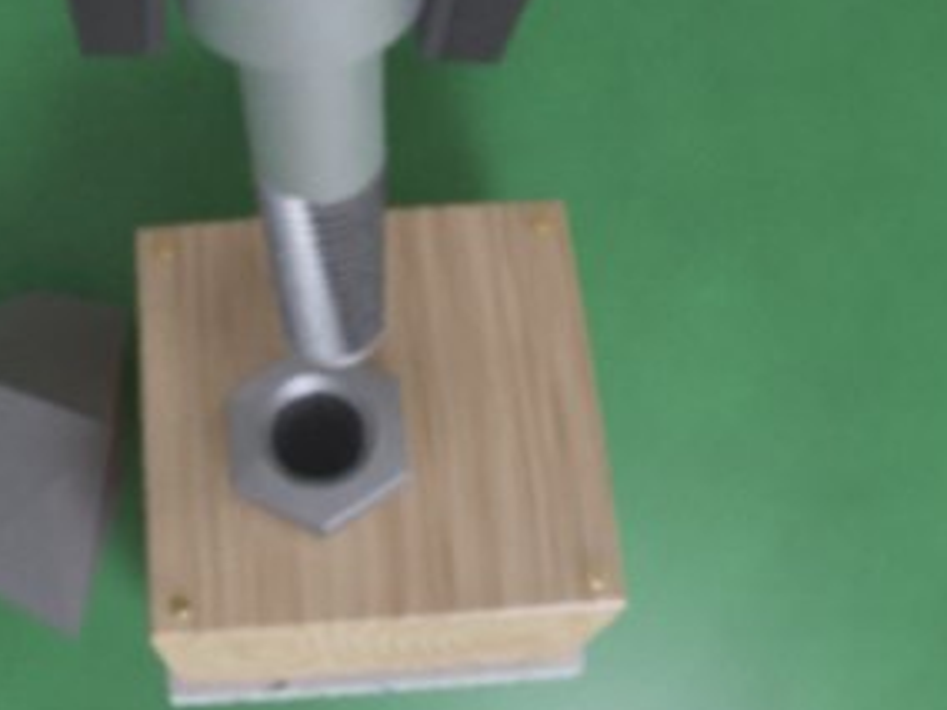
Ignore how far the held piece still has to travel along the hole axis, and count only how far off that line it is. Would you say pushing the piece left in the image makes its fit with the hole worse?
No
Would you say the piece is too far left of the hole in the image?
No
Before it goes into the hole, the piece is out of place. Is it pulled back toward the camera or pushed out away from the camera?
Pushed out
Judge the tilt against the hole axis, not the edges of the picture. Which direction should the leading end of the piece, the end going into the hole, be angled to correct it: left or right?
left
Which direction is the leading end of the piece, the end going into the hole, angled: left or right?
right
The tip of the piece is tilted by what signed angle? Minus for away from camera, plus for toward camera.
+4°
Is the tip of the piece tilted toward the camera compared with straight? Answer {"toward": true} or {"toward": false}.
{"toward": true}
